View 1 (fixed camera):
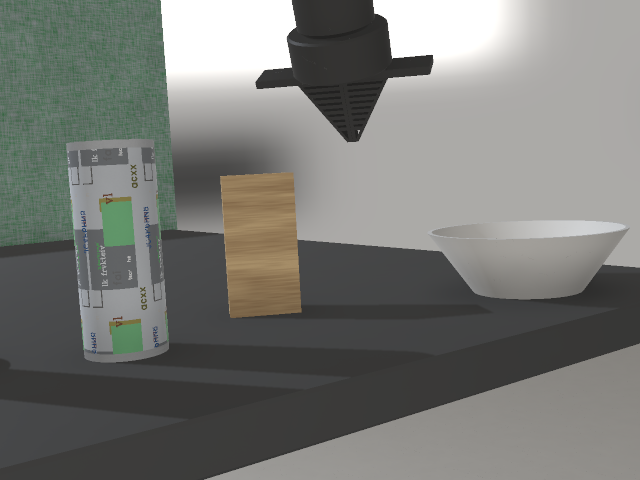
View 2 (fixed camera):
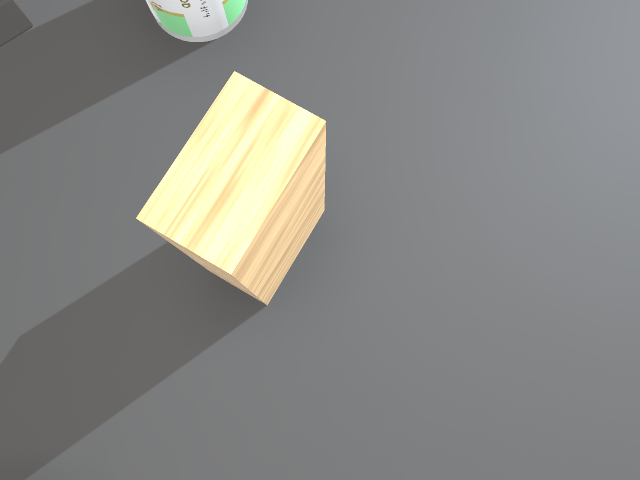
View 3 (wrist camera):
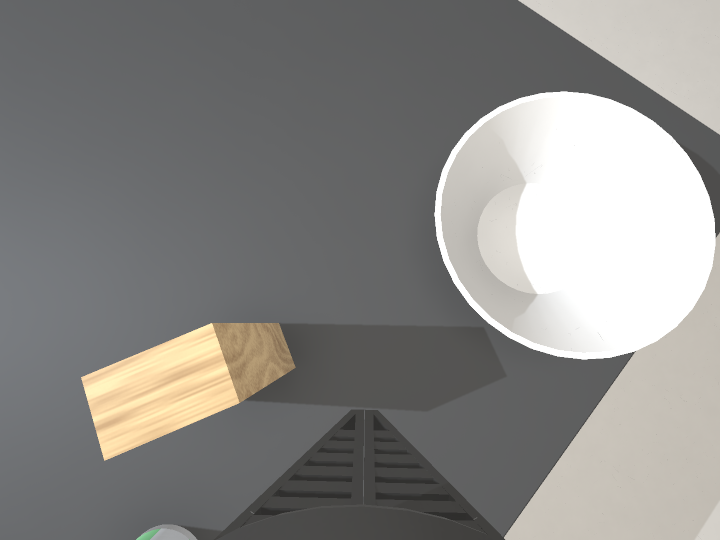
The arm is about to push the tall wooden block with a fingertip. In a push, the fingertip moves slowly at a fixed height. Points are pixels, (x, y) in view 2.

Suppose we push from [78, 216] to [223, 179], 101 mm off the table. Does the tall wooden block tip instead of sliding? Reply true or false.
true
